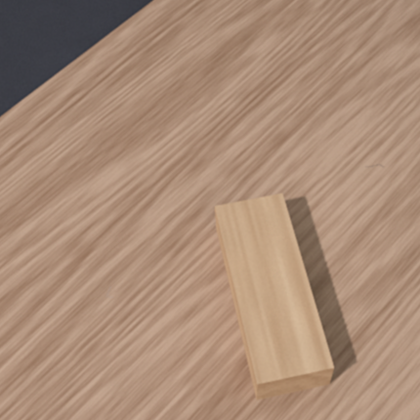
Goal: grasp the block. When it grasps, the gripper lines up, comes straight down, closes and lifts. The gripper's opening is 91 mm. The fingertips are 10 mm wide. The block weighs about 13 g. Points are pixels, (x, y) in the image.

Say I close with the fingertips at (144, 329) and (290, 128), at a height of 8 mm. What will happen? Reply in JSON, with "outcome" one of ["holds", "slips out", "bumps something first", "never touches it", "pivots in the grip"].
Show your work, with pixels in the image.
Way in: clear.
The fingers overlap it by 7 mm from their tips.
They meet a corner or a slope.
That's too steep for friction to hold.
Answer: {"outcome": "slips out"}
